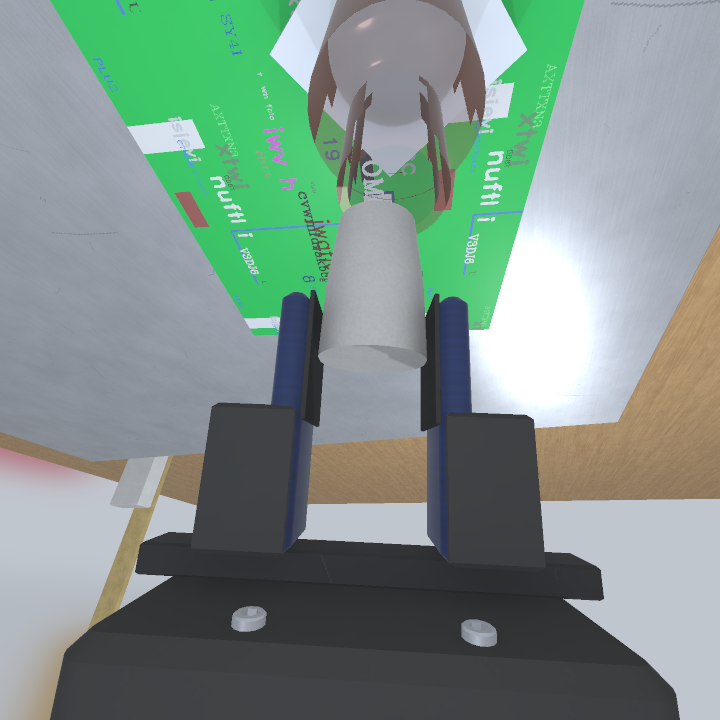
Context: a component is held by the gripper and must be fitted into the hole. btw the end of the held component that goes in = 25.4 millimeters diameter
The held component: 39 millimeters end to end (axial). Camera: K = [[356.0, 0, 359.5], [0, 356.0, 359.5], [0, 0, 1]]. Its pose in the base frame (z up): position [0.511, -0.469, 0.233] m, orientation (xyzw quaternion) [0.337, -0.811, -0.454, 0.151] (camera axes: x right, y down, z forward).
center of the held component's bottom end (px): (376, 226)
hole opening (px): (393, 193)
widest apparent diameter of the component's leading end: 76 px
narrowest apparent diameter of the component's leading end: 47 px
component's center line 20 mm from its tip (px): (374, 292)
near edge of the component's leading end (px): (377, 200)
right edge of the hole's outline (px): (438, 193)
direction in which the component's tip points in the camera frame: [0.04, -0.97, 0.26]
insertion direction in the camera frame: [0.06, -0.84, 0.54]
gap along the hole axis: 11.8 mm
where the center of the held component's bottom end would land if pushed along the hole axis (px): (378, 200)
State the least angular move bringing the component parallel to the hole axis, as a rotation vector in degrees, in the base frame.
[13, 13, 0]
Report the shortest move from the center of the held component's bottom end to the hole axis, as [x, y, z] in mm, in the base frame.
[-1.2, -4.7, 0.0]
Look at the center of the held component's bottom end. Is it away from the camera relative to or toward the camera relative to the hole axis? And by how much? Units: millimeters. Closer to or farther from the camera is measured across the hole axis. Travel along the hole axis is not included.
2.5 mm away
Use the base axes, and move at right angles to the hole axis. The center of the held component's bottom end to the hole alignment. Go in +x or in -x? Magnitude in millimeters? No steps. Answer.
1.2 mm -x
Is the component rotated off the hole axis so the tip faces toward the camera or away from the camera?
toward
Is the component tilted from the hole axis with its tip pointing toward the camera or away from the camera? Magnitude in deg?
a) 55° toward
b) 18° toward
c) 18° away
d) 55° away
b
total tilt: 18°
